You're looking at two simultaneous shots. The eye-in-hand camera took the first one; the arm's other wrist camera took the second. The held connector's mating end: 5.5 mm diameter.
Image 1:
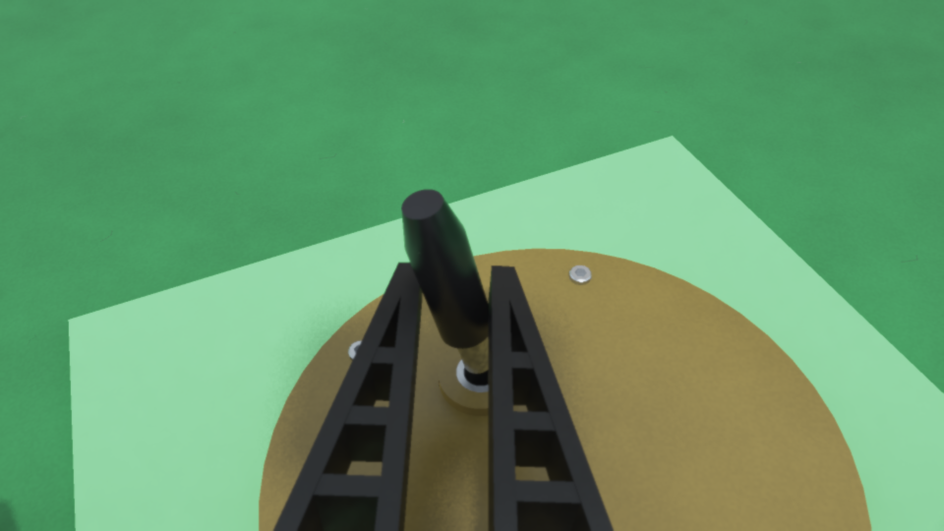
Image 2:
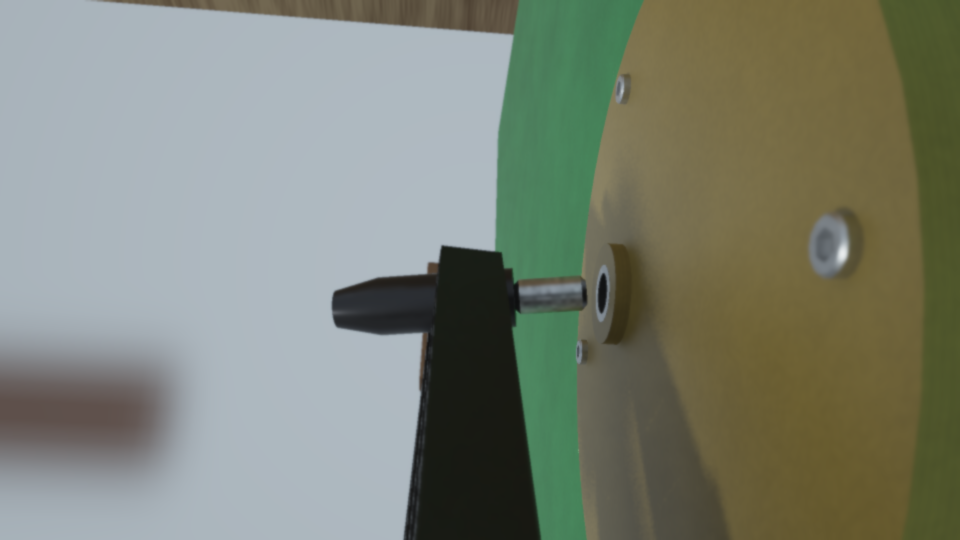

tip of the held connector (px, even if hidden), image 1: (479, 362)
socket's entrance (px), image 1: (480, 371)
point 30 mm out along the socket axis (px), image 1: (477, 256)
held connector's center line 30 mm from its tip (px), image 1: (438, 248)
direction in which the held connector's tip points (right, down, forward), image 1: [0.21, 0.66, 0.72]
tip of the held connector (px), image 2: (586, 292)
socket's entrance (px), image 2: (602, 293)
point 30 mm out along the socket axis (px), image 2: (406, 281)
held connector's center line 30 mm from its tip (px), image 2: (393, 305)
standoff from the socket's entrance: 2.5 mm
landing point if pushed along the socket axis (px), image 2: (602, 293)
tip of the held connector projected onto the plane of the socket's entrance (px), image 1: (479, 370)

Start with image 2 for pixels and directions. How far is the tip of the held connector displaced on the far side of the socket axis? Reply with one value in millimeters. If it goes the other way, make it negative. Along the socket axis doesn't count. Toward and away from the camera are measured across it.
0.2

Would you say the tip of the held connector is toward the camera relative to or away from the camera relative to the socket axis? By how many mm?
away, 0.2 mm

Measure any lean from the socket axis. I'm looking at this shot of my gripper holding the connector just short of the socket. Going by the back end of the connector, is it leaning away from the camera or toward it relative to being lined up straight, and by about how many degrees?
Away from the camera, 7°

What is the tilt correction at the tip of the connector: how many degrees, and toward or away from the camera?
7° away from the camera

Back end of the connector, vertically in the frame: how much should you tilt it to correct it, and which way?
7°, up

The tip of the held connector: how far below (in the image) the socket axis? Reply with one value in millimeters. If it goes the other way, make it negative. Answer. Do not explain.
0.0

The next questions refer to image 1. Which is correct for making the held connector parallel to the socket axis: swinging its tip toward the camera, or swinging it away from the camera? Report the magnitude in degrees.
0 deg

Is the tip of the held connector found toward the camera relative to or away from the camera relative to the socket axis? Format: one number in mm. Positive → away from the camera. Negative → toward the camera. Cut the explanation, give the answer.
0.1
